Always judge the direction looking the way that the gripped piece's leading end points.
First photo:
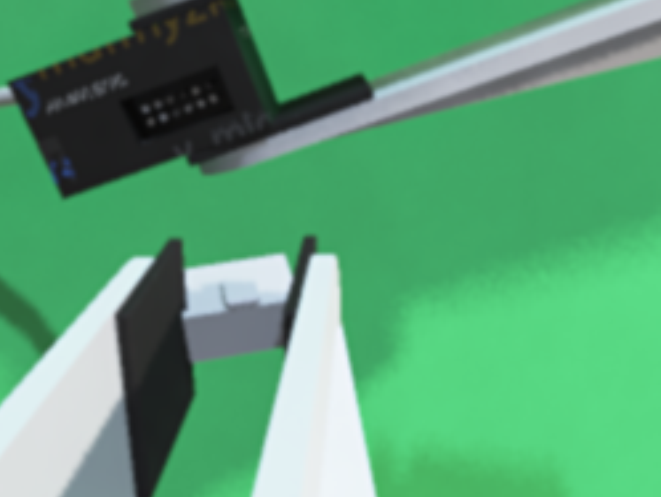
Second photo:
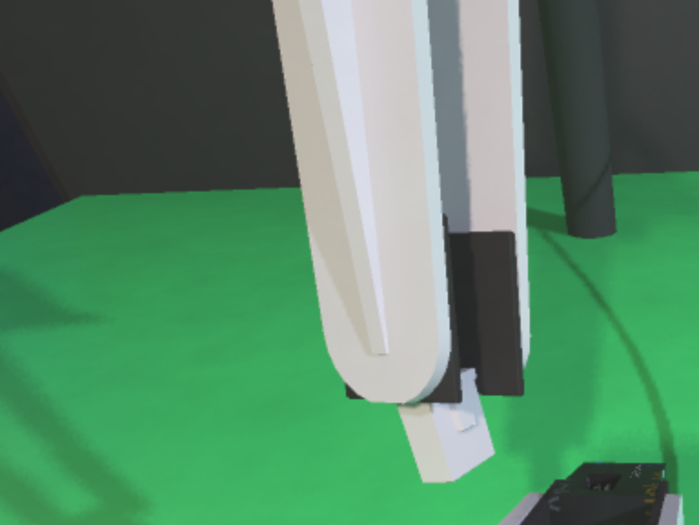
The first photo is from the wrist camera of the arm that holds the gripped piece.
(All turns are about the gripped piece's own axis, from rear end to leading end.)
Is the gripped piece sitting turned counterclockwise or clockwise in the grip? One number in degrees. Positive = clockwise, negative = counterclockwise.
-4
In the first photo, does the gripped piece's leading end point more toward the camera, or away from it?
away
